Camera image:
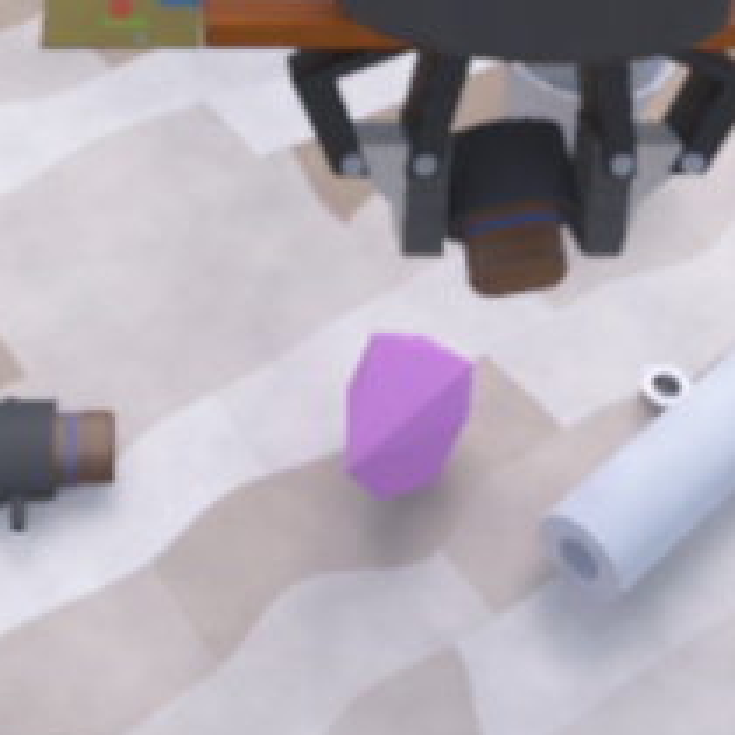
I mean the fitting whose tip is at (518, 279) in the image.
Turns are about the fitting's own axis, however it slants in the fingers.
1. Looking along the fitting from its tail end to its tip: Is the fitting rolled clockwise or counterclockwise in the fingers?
clockwise

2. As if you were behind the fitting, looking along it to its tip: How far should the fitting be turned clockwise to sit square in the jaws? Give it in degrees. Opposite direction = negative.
-16
